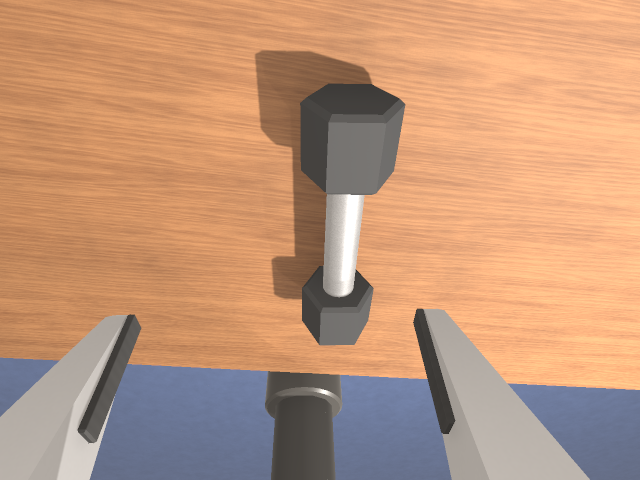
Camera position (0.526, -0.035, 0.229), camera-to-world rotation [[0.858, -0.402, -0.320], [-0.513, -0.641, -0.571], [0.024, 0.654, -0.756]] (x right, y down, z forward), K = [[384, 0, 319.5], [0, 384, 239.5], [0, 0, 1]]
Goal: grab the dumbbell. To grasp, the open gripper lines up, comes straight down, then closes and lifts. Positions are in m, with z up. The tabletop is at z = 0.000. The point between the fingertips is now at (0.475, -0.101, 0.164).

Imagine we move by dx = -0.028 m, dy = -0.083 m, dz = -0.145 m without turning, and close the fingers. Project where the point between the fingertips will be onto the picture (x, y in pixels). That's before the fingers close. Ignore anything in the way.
(325, 226)

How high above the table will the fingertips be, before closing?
0.019 m

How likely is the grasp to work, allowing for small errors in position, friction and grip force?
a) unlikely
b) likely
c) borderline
b

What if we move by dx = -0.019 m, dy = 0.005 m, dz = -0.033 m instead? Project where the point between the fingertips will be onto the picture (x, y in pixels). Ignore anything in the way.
(230, 250)

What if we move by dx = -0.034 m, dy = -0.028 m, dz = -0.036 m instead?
(253, 310)

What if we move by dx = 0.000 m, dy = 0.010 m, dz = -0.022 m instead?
(262, 239)

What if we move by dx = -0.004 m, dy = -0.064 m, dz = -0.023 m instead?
(361, 358)

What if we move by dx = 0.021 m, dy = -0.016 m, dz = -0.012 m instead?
(369, 290)

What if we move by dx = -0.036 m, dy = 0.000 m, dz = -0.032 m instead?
(201, 279)

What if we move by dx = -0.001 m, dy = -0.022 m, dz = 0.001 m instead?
(315, 359)

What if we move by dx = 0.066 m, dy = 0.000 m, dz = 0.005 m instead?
(541, 227)
